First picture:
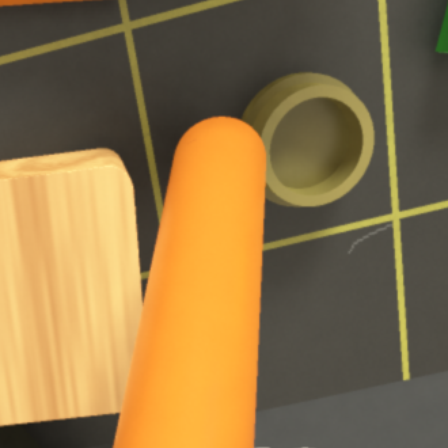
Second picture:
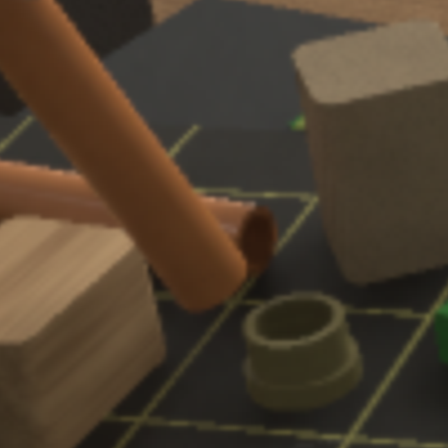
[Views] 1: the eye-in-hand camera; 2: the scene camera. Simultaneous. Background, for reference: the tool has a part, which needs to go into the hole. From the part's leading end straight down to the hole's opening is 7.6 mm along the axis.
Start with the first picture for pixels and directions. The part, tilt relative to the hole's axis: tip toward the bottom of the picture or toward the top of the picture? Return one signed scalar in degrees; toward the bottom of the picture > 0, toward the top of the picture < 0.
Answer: -18
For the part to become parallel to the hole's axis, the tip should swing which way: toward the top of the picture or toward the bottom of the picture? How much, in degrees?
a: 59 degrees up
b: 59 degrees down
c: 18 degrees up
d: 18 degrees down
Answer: d
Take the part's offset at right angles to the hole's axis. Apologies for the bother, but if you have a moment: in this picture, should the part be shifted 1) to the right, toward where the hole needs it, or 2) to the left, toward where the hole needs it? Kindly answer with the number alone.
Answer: 1
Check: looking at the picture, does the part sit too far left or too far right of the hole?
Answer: Too far left
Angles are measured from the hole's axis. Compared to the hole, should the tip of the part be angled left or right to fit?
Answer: Left.
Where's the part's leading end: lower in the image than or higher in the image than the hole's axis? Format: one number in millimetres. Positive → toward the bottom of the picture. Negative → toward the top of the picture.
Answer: +2.4
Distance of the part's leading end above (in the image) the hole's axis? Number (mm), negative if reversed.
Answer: -2.4
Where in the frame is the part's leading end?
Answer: [219, 162]
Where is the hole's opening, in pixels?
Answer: [316, 147]
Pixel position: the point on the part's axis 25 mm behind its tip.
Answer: [212, 217]
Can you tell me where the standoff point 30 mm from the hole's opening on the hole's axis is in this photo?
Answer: [355, 163]
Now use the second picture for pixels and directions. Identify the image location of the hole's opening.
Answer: [293, 319]
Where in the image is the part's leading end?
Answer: [213, 282]
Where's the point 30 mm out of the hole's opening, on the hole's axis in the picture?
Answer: [274, 219]
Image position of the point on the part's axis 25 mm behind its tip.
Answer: [163, 216]
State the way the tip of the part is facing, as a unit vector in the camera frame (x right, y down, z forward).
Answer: [0.37, 0.70, 0.61]
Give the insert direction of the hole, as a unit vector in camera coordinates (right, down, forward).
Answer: [0.07, 0.87, 0.48]
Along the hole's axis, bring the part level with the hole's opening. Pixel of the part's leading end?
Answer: [218, 307]
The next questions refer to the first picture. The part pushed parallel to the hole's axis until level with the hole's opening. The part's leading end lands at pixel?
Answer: [214, 158]
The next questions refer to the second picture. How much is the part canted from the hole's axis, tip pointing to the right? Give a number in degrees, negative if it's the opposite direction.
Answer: +20
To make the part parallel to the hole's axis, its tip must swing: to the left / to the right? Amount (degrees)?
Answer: 20 degrees left
